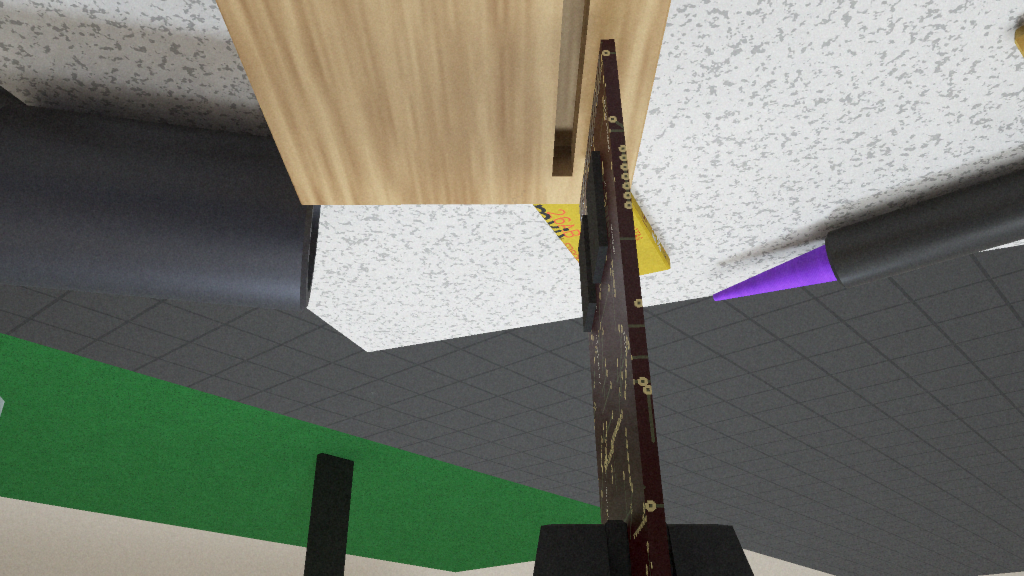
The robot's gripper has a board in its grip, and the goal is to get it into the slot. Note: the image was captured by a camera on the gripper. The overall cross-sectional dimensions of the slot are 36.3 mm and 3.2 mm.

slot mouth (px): x=568, y=99
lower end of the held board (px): x=594, y=132
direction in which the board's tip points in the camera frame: [-0.02, -0.88, 0.47]
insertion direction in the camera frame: [0.00, -0.89, 0.46]
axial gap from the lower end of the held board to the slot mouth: 5.6 mm
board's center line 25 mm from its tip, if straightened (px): x=604, y=296
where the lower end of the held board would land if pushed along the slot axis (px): x=592, y=100
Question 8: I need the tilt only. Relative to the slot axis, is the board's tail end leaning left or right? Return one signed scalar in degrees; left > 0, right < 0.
-1
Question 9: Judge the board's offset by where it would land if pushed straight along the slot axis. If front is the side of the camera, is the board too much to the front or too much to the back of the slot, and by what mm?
Too much to the back, 0.6 mm.
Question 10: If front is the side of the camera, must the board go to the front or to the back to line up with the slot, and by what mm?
To the front, 0.6 mm.
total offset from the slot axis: 3.3 mm
